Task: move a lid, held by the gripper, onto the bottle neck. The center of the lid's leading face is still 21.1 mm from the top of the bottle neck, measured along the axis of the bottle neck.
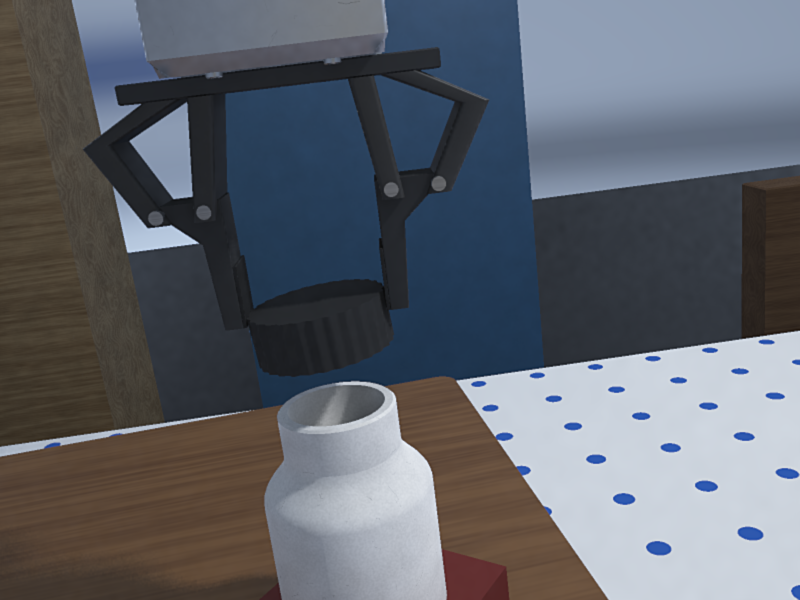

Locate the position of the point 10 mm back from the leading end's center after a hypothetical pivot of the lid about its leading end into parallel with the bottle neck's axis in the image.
(322, 320)
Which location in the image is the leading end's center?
(327, 348)
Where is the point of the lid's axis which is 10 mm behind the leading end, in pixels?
(320, 321)
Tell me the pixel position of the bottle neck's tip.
(336, 404)
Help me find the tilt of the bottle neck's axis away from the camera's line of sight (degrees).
67
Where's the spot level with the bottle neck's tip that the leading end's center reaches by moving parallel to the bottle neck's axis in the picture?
(335, 404)
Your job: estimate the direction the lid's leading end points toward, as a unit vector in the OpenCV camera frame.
[0.19, 0.95, 0.26]
